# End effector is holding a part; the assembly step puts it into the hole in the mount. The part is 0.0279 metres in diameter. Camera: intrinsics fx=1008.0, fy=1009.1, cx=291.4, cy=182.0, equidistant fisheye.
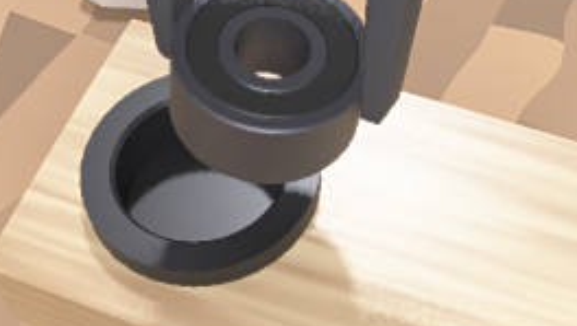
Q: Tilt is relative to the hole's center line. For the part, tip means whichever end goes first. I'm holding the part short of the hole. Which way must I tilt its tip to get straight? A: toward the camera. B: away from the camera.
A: A
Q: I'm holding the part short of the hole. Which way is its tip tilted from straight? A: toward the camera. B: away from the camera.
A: B
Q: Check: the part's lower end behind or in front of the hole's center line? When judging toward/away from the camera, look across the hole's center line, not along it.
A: In front
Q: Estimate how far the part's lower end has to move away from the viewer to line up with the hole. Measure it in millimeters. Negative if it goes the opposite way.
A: 6.3
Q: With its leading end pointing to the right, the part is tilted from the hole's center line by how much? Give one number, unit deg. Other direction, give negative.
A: -8.2
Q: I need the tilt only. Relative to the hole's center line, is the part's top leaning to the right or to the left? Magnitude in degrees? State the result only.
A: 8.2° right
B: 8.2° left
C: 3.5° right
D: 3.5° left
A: A
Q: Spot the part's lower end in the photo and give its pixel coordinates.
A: [265, 102]
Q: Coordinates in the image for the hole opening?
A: [198, 163]
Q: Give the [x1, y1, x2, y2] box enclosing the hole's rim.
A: [113, 95, 285, 238]
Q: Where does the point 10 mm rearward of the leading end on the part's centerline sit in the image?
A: [271, 59]
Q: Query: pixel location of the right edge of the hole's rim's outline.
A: [283, 149]
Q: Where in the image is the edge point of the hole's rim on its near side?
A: [209, 237]
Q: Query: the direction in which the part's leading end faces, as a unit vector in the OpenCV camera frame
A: [-0.10, 0.52, 0.85]
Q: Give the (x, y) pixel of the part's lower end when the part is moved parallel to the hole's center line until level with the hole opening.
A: [274, 182]
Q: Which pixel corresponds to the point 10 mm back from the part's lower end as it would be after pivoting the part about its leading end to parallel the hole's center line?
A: [260, 58]
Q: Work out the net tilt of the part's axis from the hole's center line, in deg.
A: 8.7°
